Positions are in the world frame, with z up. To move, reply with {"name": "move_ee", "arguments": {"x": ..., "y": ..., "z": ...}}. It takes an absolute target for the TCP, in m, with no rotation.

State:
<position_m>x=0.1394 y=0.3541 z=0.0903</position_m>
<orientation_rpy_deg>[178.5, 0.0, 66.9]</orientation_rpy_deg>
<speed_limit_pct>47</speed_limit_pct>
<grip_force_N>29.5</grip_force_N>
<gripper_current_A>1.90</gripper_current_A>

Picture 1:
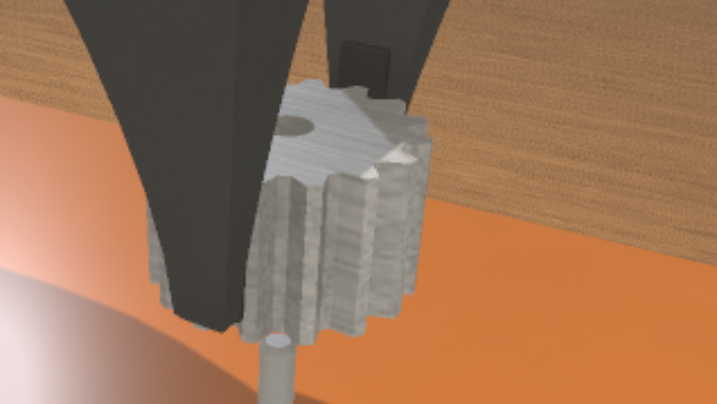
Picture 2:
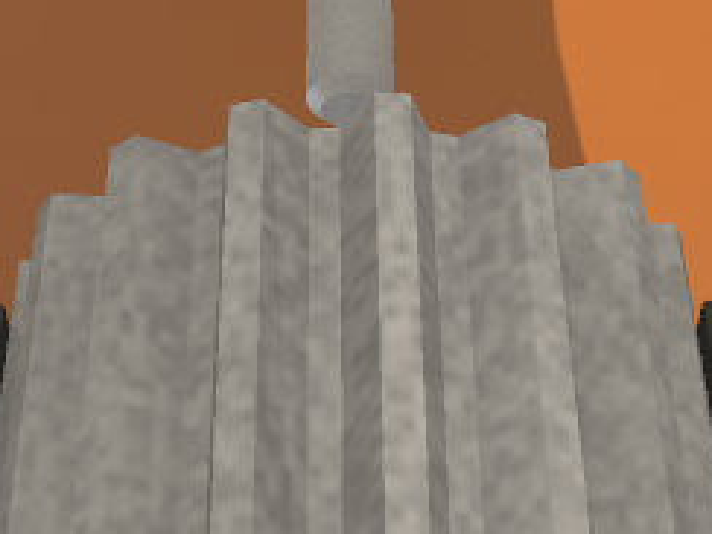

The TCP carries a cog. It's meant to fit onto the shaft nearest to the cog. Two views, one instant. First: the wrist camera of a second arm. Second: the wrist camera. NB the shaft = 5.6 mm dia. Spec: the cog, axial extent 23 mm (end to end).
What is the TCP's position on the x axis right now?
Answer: 0.1394 m
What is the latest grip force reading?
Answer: 29.5 N
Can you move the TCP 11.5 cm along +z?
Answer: {"name": "move_ee", "arguments": {"x": 0.1394, "y": 0.3541, "z": 0.2053}}
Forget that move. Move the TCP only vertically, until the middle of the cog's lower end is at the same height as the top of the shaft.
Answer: {"name": "move_ee", "arguments": {"x": 0.1394, "y": 0.3541, "z": 0.0784}}
